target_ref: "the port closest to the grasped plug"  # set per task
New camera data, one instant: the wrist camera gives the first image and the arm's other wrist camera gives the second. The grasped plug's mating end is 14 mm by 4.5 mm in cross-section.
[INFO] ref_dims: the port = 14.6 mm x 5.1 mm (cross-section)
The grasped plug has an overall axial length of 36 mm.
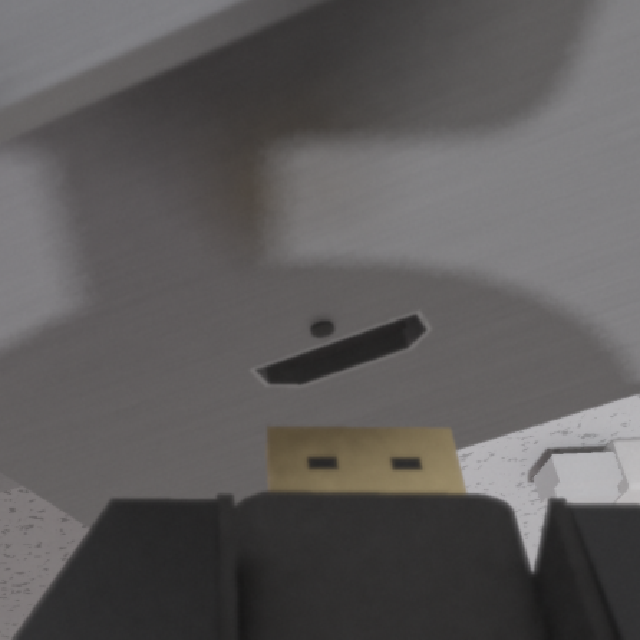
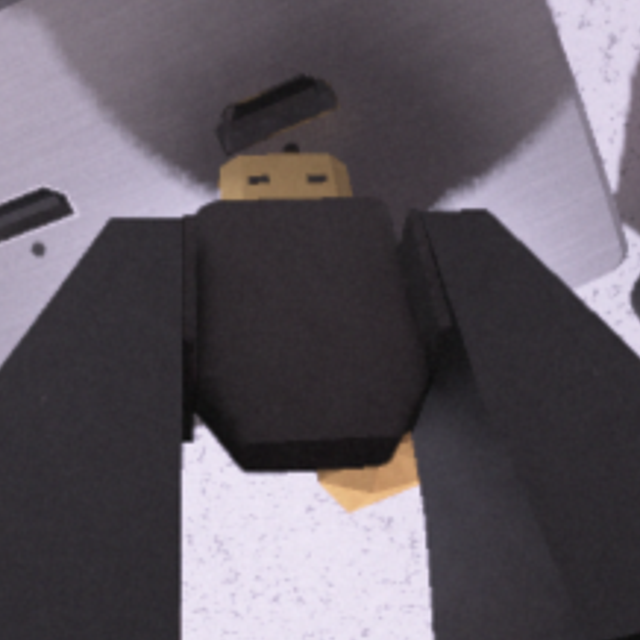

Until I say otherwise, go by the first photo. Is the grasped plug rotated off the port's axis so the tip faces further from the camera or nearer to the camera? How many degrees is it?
further, 22 degrees
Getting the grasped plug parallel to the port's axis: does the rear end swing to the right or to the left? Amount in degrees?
right, 3 degrees
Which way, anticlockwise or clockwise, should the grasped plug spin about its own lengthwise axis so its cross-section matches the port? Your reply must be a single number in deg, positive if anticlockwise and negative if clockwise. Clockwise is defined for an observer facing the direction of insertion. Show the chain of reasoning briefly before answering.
Across its tip, its midline runs from (266, 445) to (446, 447)
Matched to the port, that would run from (274, 476) to (441, 416)
So it's rolled about 27° clockwise
So: 27
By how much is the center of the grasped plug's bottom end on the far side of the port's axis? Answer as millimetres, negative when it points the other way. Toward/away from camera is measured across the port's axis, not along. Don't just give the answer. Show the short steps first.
The first photo: tip at (356, 446), port at (343, 354)
The second photo: tip at (282, 168), port at (273, 111)
Let g be the gap along the axis, d the offset away from the first photo's camera, and s the offset to the right in the first photo
s ≈ -0.7 mm
In the first photo it looks 7.2 mm out along the axis: 0.87 g + 0.49 d = 7.2
In the second photo it looks 6.1 mm out along the axis: 0.28 g - 0.92 d + 0.29 s = 6.1
Solving: g = 10.4 mm, d = -3.7 mm
So: -3.7
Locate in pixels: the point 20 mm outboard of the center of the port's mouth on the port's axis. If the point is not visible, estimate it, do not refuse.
(397, 582)
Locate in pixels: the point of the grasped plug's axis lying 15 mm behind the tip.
(379, 599)
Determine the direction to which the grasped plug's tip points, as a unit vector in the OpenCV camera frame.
[0.03, -0.52, 0.85]
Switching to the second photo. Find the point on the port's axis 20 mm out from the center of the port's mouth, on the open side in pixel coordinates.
(266, 168)
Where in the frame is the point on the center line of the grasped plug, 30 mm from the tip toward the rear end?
(312, 397)
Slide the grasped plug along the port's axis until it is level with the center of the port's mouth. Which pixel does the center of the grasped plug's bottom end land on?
(285, 139)
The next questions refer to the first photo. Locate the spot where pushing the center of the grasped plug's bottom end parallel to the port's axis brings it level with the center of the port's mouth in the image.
(330, 334)
